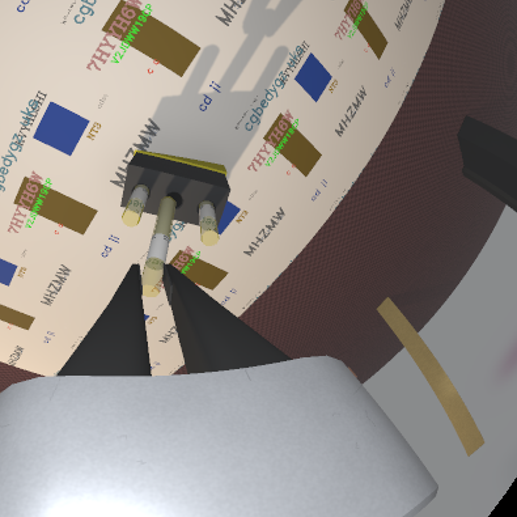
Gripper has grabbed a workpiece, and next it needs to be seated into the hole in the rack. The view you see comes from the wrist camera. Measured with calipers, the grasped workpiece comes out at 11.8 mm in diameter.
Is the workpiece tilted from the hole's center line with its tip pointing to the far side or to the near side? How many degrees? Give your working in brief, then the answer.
If it were straight, the workpiece would be seen about 24° from end-on
It's seen about 38° from end-on
Its tail end leans 38 - 24 = 14° to the far side, so its tip points to the near side
Answer: Near side, 14 degrees

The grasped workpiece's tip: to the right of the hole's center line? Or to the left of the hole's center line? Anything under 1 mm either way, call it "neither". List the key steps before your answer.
Tip at [168, 202], hole at [173, 200]
Gap along the axis ≈ 5.7 mm
Pushed straight in, it lands at [168, 199]
Its miss has a component of 5.2 px left
Scale that way ≈ 1.29 px/mm
Offset = 5.2 / 1.29 = 4.0 mm
Answer: Left
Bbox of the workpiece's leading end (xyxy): [161, 196, 175, 207]
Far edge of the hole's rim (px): [172, 208]
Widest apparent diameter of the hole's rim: 17 px
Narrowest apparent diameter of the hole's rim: 16 px
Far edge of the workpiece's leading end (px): [167, 207]
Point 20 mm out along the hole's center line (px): [172, 211]
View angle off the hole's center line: 23 degrees
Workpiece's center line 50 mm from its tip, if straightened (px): [163, 234]
